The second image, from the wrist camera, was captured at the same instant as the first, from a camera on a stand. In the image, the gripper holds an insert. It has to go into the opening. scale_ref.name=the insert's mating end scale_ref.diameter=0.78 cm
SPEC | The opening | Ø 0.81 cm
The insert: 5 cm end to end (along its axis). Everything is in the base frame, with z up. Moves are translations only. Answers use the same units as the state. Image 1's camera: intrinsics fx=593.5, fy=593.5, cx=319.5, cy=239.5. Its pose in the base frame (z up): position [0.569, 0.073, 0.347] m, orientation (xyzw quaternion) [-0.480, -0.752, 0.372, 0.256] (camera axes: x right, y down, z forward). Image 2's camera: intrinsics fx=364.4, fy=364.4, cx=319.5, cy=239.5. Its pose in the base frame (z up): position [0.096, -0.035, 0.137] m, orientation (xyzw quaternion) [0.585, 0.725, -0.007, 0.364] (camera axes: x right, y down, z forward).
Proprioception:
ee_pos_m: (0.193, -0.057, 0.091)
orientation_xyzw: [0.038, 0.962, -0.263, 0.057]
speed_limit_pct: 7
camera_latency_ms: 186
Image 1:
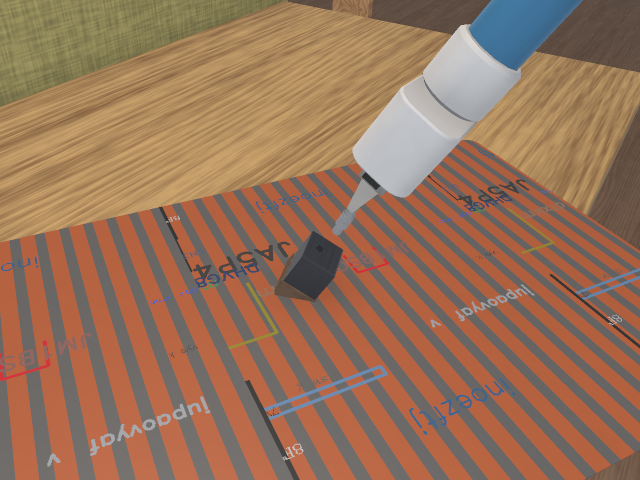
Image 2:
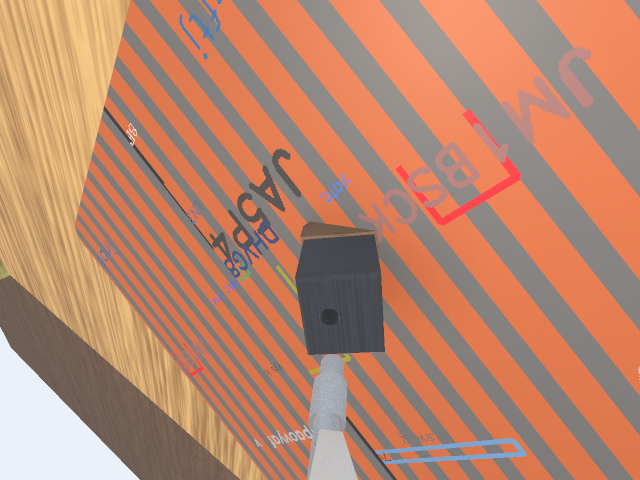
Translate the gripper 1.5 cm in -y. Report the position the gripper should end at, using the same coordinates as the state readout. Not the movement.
(0.193, -0.072, 0.091)
